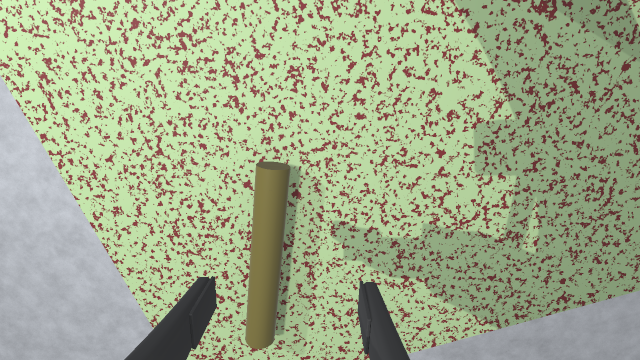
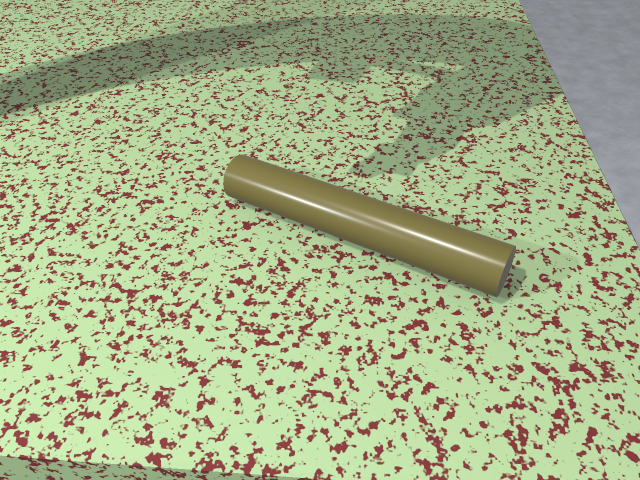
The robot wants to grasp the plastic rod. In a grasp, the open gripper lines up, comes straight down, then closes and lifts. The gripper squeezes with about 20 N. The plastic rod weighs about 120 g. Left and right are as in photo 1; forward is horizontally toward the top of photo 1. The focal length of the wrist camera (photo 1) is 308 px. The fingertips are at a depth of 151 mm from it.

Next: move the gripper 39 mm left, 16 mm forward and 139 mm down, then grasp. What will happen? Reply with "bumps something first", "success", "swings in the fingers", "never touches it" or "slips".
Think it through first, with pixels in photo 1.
Open fingertips: (222, 181) and (299, 183)
Their height above the table: 9 mm
Way in: clear.
The fingers overlap it by 21 mm from their tips.
Width at the pads: 30 mm
Once gripped, the pads press on it head-on.
Weight: about 120 g
Center of mass: (266, 258), 75 mm horizontally from the middle of where it's gripped
The pads can hold that.
Answer: success

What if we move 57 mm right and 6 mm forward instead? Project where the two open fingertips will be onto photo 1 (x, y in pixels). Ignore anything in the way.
(331, 281) and (475, 285)

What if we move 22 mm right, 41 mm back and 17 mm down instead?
(270, 334) and (391, 338)

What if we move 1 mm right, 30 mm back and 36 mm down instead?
(241, 297) and (352, 300)

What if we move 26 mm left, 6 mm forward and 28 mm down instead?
(186, 252) and (307, 255)
